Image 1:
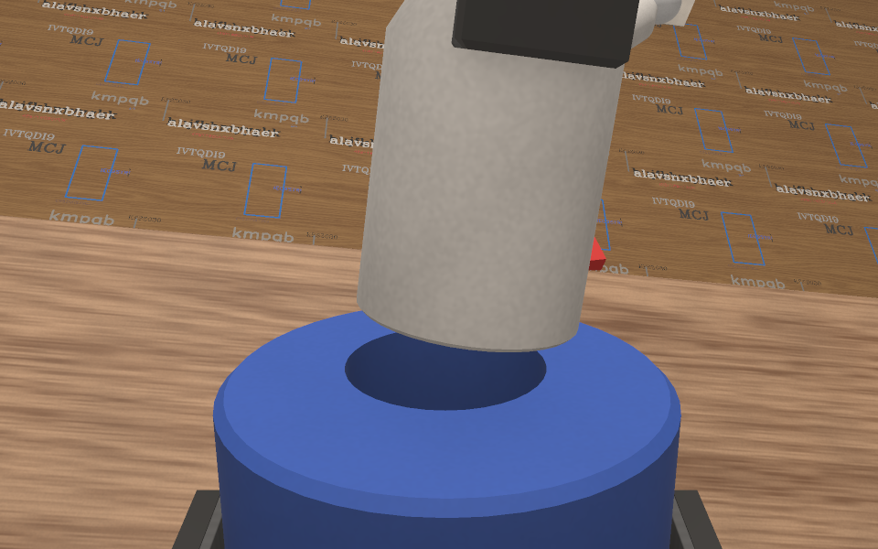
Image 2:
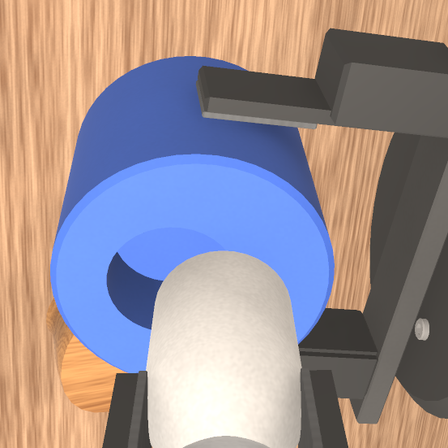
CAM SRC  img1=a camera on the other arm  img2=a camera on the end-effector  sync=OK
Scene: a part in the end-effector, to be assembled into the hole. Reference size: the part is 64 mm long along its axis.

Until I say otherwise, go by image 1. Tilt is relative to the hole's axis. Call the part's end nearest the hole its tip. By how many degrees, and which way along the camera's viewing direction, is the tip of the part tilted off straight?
4° toward the camera

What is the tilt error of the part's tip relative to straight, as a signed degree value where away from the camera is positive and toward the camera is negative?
-4°

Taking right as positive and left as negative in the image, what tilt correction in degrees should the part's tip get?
7°

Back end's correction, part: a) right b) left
b

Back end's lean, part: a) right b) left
a

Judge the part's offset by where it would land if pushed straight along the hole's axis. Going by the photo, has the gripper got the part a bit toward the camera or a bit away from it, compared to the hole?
A bit toward the camera, 9.2 mm.

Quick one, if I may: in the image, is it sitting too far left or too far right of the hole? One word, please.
right

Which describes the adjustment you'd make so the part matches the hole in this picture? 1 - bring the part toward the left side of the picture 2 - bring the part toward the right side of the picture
1
